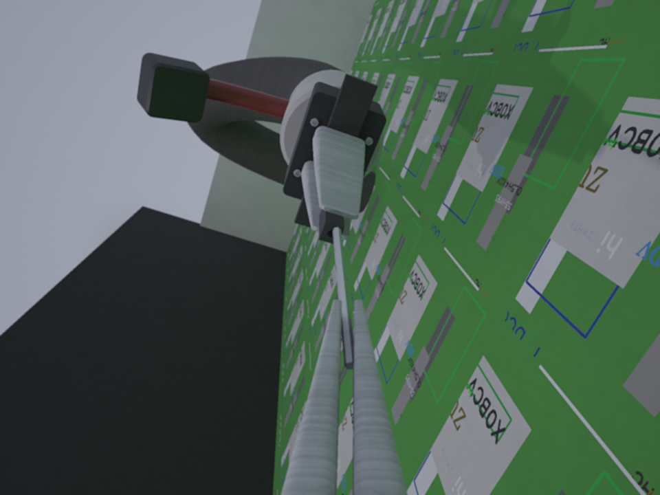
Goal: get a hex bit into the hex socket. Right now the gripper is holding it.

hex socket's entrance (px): (331, 233)
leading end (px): (336, 230)
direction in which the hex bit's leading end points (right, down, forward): [-0.04, -0.53, 0.85]
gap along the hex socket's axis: 0.47 cm
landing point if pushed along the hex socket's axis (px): (336, 225)
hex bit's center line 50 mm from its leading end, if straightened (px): (339, 303)
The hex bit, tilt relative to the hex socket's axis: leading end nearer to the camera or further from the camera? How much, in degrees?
nearer, 2 degrees
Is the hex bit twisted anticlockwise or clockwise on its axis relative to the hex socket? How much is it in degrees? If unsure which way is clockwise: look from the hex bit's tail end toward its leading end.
Unclear from this view: somewhere between 28 degrees clockwise and 6 degrees anticlockwise. A closer look or another angle would help.
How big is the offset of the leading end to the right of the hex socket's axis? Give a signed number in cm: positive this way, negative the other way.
0.23
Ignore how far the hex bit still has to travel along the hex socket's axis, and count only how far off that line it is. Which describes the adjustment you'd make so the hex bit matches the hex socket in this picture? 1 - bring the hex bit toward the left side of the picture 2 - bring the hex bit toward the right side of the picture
1
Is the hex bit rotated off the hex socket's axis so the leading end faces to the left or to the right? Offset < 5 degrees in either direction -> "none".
none
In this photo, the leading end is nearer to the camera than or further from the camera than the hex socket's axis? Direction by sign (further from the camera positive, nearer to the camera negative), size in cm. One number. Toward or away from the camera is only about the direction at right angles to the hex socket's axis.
-0.42
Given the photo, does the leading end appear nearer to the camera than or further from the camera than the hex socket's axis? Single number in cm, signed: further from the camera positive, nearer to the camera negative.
-0.42
